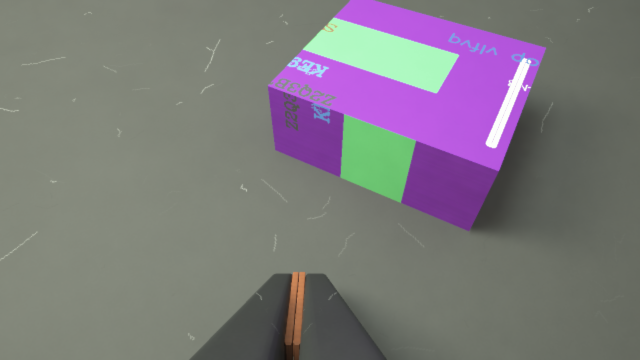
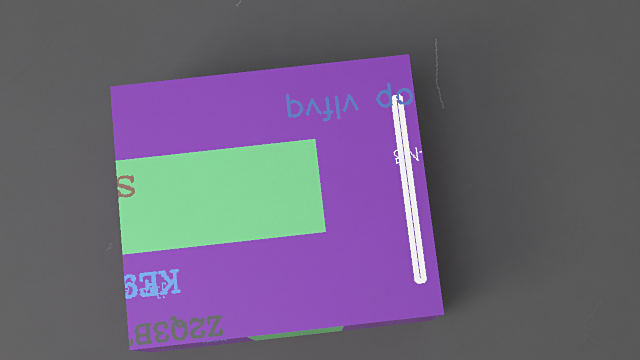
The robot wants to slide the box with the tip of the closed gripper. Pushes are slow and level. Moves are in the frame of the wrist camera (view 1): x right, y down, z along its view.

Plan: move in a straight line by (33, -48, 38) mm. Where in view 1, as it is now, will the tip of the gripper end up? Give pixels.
(383, 145)

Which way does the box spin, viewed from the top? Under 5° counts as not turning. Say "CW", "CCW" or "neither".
neither

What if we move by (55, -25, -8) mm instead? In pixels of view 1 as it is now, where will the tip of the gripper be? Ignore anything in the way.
(474, 206)

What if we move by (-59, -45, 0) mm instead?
(120, 145)

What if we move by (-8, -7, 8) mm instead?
(276, 255)
